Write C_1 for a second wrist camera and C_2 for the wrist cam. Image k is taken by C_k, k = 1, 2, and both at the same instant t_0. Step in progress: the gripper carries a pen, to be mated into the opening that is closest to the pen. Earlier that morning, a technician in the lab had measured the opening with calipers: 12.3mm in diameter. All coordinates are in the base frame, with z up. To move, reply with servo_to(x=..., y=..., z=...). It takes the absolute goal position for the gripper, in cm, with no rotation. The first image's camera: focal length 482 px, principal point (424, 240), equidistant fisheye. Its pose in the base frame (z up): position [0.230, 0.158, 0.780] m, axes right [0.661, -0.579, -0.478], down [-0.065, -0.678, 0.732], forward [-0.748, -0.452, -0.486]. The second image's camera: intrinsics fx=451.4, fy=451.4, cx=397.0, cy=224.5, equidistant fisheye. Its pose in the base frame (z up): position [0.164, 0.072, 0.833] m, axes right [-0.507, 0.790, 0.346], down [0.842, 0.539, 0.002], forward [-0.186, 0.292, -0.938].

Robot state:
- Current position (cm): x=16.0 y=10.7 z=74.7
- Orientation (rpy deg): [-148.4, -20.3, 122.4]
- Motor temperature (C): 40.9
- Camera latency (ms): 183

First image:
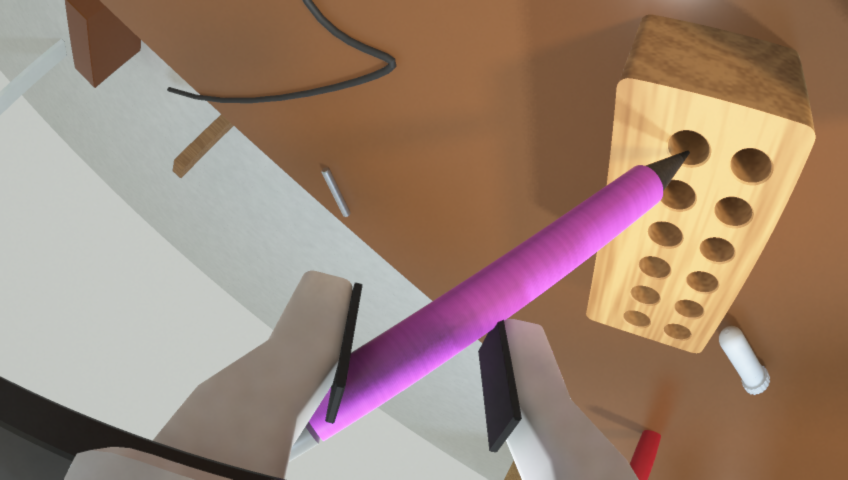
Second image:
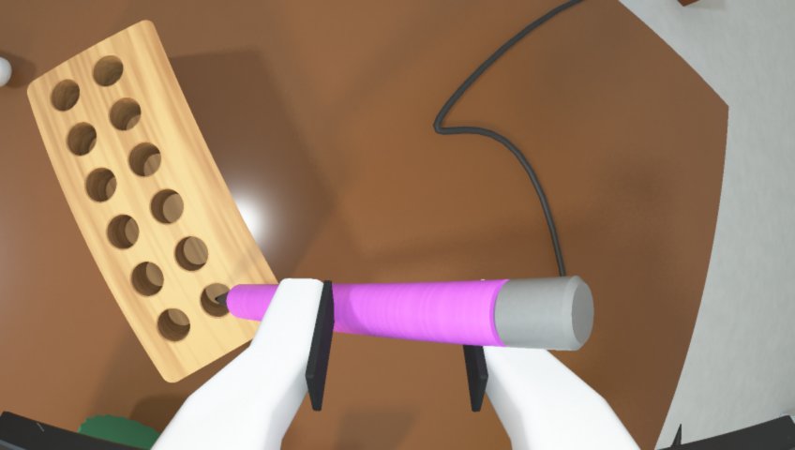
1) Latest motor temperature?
40.9 C
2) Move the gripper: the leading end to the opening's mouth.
servo_to(x=16.0, y=10.8, z=74.7)
